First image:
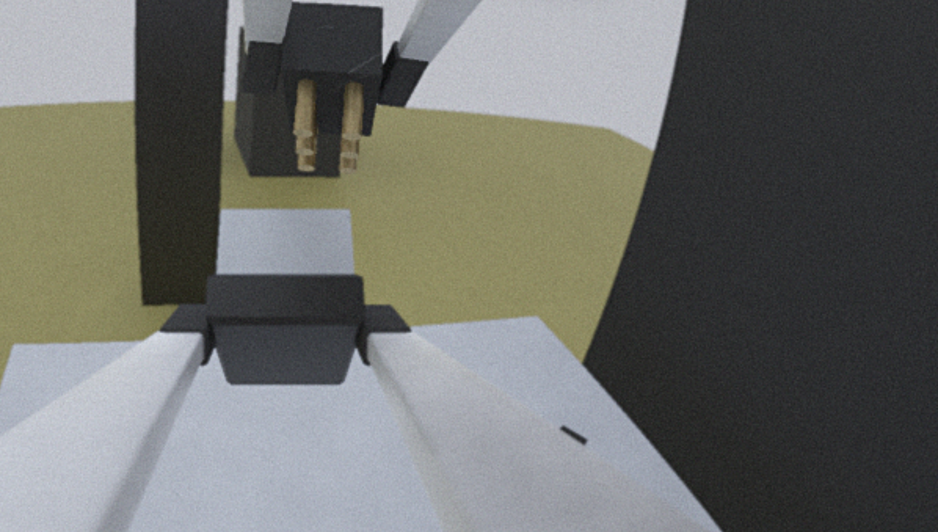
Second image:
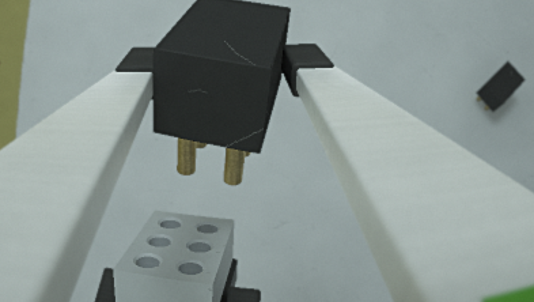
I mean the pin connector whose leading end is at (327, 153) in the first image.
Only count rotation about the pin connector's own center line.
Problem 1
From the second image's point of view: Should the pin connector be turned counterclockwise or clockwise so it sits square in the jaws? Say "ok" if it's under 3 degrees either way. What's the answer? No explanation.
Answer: Counterclockwise
